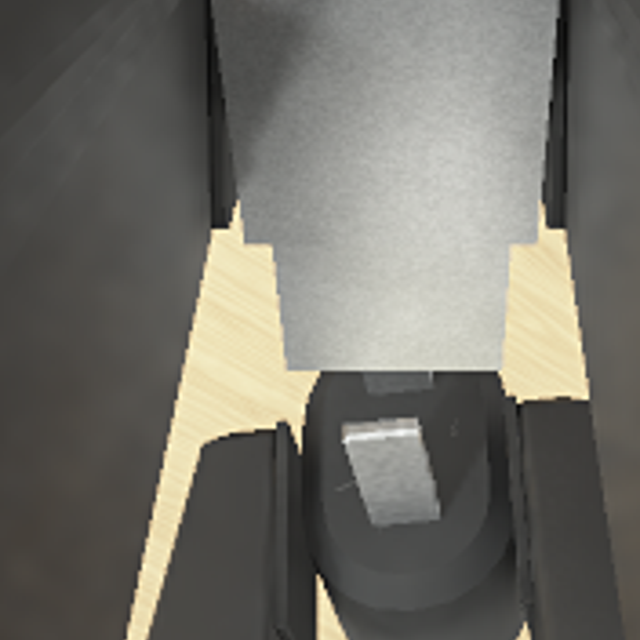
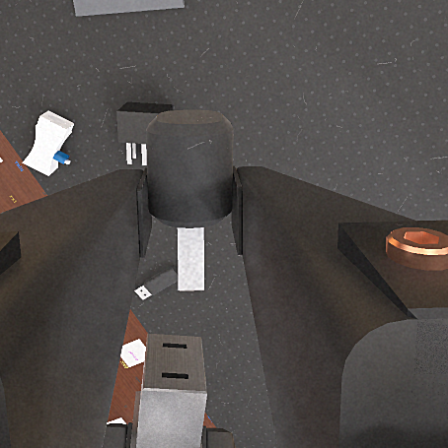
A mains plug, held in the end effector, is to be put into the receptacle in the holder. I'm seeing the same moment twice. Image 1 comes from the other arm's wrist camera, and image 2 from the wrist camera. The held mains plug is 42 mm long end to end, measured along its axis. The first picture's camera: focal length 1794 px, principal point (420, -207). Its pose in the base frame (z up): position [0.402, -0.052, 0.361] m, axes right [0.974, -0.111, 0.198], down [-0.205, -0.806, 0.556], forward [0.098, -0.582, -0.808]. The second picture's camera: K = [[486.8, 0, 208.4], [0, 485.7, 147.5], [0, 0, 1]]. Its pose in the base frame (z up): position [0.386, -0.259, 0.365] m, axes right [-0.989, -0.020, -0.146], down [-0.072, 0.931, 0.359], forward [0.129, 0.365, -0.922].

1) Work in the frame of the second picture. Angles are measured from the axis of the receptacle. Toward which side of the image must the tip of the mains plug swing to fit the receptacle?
Left
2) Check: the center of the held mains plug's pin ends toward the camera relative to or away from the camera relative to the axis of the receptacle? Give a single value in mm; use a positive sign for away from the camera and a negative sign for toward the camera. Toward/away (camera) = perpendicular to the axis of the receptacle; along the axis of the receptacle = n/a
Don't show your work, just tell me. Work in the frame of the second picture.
1
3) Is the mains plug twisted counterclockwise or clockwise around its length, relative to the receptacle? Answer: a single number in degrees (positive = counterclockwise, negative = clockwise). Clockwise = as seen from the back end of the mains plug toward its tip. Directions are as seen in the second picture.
-3
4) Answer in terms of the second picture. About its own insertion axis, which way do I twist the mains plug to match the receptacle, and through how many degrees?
Counterclockwise, through 3 degrees.
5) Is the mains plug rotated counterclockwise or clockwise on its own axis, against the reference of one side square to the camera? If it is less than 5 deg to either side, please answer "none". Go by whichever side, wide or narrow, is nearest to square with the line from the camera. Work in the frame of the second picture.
none
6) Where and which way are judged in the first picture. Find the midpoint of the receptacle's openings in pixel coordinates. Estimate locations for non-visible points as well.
(395, 229)
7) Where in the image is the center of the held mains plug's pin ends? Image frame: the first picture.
(377, 357)
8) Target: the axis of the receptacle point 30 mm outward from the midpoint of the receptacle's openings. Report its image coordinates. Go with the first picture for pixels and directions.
(399, 405)
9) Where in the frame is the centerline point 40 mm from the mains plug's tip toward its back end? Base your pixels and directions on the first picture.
(431, 543)
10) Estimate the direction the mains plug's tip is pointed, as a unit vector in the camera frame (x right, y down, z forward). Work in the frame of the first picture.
[-0.12, -0.70, -0.70]
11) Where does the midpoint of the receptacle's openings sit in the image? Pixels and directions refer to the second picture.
(174, 360)
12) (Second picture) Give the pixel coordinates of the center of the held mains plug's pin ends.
(191, 277)
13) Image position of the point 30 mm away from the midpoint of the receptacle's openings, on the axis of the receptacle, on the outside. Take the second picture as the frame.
(187, 254)
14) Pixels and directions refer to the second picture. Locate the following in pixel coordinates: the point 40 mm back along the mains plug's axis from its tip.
(190, 125)
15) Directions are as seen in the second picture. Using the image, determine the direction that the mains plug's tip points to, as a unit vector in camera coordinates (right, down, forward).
[0.00, 0.98, 0.21]
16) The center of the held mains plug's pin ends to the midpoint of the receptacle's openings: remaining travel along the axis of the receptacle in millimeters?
23 mm
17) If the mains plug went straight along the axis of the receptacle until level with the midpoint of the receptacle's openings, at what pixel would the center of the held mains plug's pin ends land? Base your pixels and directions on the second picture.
(181, 357)
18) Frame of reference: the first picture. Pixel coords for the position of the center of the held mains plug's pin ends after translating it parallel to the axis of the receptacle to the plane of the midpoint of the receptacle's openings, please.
(372, 216)
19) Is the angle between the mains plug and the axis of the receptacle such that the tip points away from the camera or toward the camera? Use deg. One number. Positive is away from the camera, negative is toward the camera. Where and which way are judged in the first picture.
1
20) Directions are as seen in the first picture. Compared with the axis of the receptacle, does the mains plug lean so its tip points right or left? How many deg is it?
Left, 7 deg
